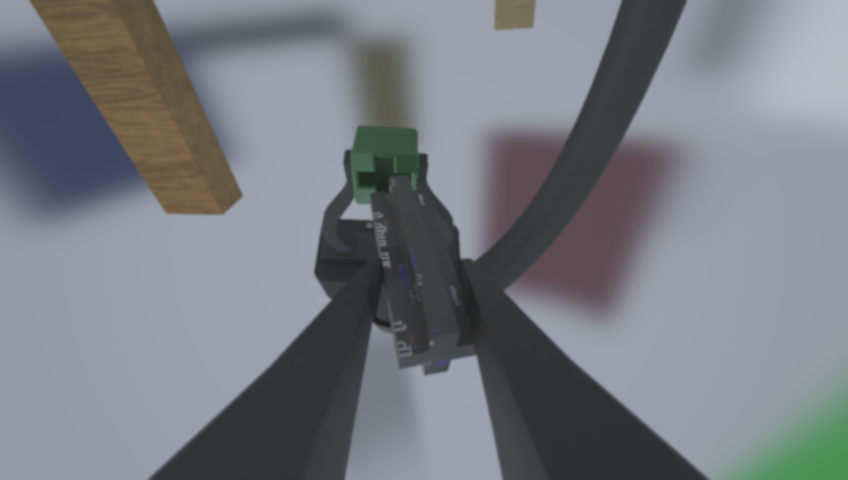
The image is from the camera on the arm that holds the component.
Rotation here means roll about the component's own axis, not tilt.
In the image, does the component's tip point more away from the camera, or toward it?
away

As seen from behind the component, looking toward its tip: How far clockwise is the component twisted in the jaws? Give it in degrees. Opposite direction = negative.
5
